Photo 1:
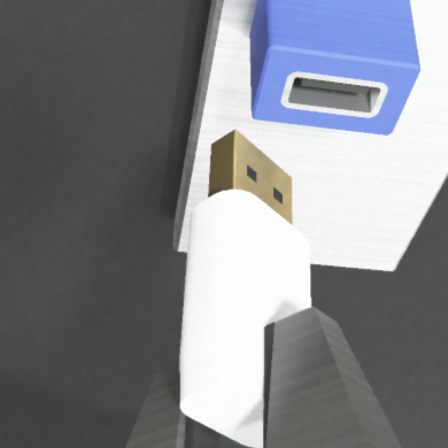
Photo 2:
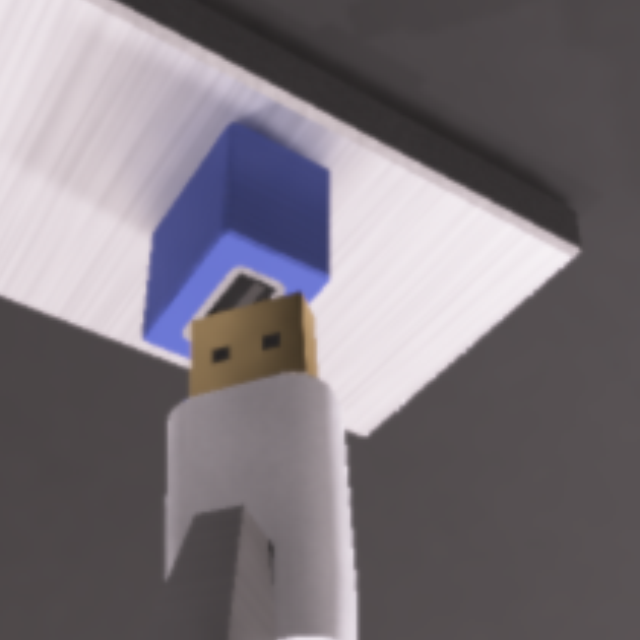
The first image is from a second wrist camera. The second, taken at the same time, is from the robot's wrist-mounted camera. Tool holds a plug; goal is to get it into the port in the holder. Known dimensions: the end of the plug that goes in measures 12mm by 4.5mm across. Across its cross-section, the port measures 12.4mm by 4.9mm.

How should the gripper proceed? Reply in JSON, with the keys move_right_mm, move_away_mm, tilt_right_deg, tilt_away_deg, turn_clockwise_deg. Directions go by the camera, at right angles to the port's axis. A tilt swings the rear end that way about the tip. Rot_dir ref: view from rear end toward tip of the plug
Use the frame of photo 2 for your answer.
{"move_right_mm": -2.2, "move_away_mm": 11.4, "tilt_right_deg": -3, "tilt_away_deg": 1, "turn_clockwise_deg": -39}
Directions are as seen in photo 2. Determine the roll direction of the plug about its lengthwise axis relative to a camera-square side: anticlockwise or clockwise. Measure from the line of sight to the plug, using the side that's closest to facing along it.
Anticlockwise
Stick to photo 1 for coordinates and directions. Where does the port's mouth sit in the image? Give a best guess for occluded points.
(334, 95)
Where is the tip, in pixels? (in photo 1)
(252, 160)
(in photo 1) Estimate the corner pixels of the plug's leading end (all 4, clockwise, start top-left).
(210, 143), (235, 127), (293, 177), (268, 191)
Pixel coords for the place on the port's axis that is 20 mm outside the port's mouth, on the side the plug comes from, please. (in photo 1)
(343, 208)
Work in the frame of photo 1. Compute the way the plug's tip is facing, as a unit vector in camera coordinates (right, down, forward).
[0.01, -0.85, 0.53]
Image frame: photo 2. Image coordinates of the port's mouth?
(232, 312)
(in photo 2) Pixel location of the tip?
(252, 318)
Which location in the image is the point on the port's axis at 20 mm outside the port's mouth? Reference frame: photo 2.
(224, 456)
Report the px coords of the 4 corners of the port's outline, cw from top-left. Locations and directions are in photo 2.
(240, 271), (278, 288), (225, 349), (188, 334)
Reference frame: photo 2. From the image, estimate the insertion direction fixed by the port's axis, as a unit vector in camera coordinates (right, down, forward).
[0.02, -0.88, 0.48]
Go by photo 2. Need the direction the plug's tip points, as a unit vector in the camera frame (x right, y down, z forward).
[-0.04, -0.87, 0.49]
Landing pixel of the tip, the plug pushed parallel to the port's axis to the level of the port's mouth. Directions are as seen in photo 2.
(256, 240)
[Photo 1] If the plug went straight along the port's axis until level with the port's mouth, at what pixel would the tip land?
(251, 102)
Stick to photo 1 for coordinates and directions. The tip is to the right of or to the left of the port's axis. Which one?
Left
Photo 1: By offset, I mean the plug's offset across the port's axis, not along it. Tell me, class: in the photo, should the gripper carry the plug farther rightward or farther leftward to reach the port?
It should carry it farther rightward.
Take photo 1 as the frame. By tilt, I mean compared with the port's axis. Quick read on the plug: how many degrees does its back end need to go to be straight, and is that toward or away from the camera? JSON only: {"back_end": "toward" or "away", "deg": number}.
{"back_end": "away", "deg": 3}
